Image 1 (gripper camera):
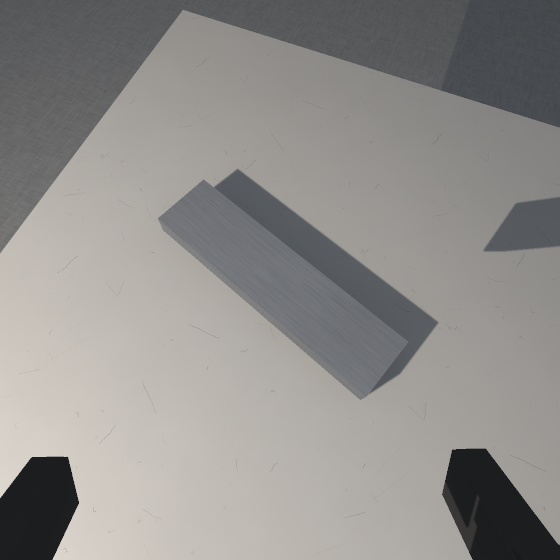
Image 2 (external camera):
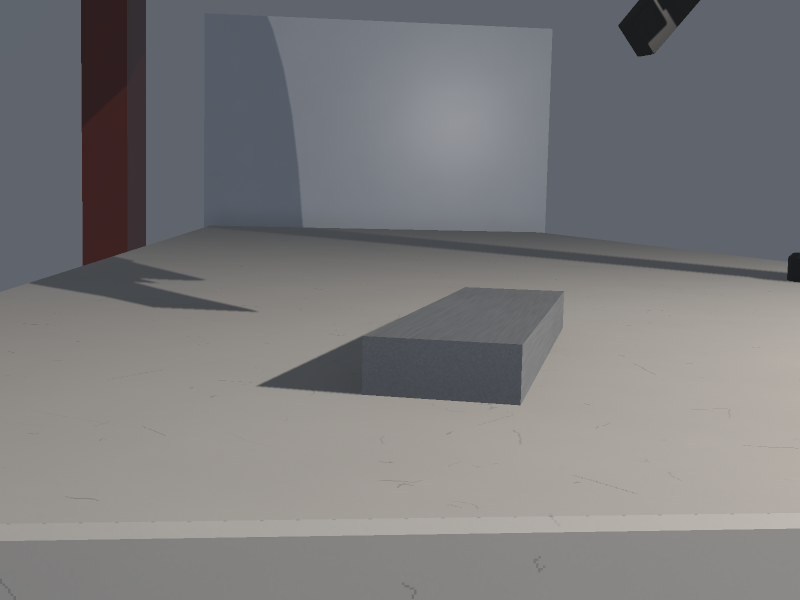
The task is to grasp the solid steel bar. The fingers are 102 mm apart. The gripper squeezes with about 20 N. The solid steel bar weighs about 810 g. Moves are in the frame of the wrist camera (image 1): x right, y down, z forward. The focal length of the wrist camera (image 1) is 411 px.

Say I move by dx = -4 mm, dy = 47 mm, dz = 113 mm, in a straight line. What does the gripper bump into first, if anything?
The table
